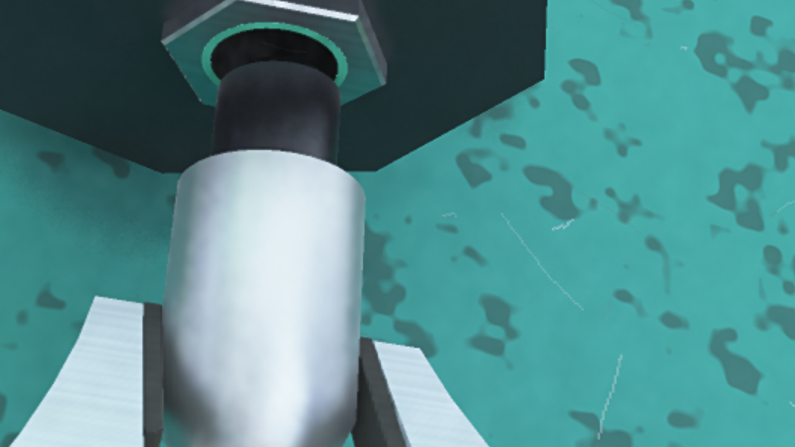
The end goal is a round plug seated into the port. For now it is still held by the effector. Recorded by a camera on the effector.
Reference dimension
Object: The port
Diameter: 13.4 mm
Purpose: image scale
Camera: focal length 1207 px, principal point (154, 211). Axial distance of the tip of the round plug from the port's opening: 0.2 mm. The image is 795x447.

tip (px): (280, 80)
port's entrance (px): (273, 65)
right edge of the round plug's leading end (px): (322, 83)
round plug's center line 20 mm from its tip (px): (266, 250)
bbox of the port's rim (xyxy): [210, 27, 338, 100]
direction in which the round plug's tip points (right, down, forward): [0.12, -0.89, 0.44]
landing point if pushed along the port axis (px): (280, 78)
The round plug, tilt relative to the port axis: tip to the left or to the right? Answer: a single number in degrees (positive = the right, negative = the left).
-1
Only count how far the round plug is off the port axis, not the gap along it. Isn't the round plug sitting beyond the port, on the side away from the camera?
Yes
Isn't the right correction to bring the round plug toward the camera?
Yes
